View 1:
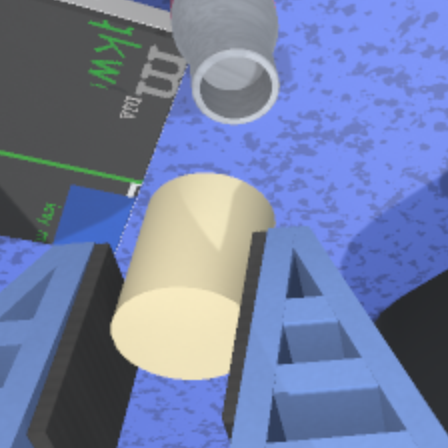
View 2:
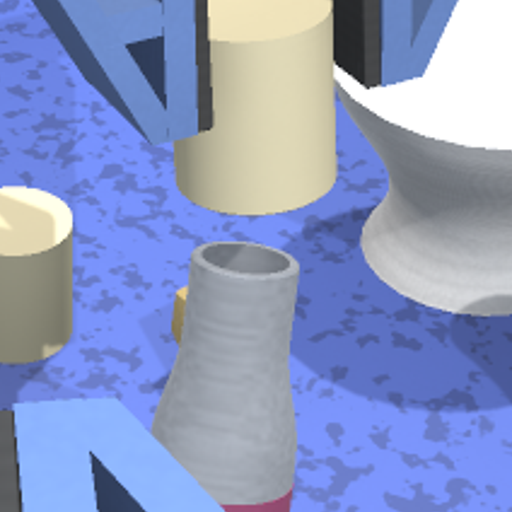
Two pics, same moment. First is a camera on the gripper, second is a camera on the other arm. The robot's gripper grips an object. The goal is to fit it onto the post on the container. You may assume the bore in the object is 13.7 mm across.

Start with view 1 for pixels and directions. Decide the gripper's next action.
Tilt the object's back end 12° right and 8° towards the camera, pivoting on its leading end. Move the object 6 mm right and 13 mm towards the camera. Then slide it straight on.
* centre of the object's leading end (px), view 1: (212, 218)
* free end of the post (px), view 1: (236, 88)
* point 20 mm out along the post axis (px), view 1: (248, 160)
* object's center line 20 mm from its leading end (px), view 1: (186, 334)
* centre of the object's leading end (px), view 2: (255, 177)
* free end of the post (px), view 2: (245, 258)
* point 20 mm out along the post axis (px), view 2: (266, 90)
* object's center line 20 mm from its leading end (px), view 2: (248, 7)
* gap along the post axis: 14 mm
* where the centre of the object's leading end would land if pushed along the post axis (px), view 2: (241, 298)
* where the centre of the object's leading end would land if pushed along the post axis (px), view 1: (207, 165)
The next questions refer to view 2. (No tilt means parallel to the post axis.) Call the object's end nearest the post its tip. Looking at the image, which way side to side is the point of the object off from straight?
Right
